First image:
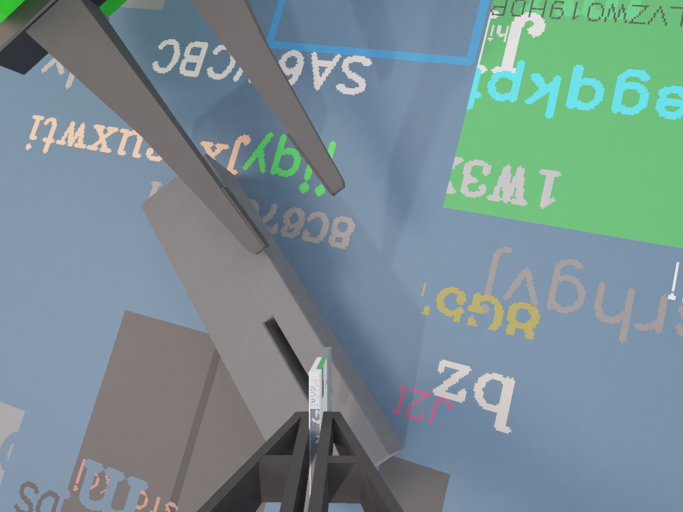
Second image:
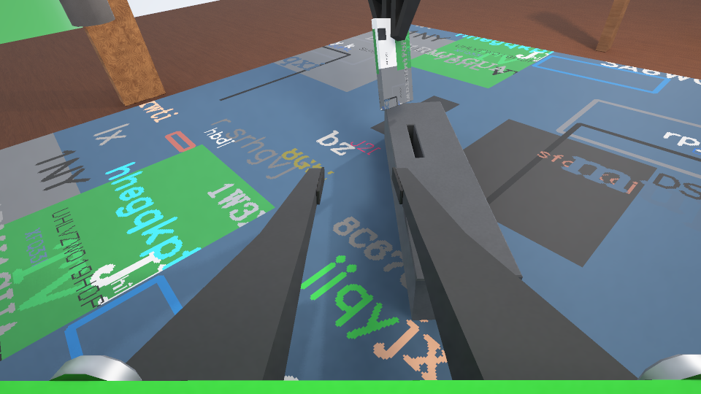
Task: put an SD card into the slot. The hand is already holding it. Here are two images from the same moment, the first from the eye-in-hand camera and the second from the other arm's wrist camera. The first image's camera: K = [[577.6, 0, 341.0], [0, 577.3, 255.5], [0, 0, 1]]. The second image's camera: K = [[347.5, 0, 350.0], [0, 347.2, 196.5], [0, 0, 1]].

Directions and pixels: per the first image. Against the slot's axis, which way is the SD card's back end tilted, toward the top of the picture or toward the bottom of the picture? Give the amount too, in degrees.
down, 12°

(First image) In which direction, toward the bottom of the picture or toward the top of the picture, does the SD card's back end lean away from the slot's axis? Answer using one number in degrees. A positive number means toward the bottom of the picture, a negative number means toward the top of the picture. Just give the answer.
+12

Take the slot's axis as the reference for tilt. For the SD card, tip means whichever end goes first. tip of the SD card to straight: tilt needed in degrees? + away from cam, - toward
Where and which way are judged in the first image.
-15°

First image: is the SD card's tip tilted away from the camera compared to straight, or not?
yes

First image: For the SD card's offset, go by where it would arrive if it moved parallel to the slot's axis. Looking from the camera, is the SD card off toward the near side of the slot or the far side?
Near side

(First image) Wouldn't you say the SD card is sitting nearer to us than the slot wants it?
Yes

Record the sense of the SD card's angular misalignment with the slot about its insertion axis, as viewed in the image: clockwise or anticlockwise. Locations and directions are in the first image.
clockwise

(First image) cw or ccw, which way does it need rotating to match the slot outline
ccw

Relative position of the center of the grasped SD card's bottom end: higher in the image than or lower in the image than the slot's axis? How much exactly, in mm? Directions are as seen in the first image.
lower, 8.6 mm

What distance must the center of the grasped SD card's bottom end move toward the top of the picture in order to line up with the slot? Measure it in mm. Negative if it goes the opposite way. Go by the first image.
+8.6
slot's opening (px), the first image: (290, 358)
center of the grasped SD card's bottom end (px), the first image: (327, 397)
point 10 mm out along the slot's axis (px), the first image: (276, 356)
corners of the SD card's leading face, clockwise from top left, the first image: (322, 346), (331, 346), (332, 448), (323, 448)
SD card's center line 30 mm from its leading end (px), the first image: (316, 435)
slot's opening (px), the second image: (414, 139)
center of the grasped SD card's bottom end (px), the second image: (397, 105)
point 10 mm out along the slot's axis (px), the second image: (416, 116)
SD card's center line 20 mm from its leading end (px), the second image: (393, 52)
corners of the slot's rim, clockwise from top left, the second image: (406, 124), (414, 124), (423, 156), (415, 157)
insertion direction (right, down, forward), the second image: [0.06, 0.77, 0.64]
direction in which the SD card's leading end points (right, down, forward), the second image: [0.13, 0.92, 0.36]
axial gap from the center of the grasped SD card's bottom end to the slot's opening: 7.8 mm
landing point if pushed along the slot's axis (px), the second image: (397, 122)
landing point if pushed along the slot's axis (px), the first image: (336, 397)

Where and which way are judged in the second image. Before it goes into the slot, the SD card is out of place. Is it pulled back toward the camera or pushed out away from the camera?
Pushed out

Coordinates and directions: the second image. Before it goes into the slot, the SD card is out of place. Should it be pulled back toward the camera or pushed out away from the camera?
Pulled back
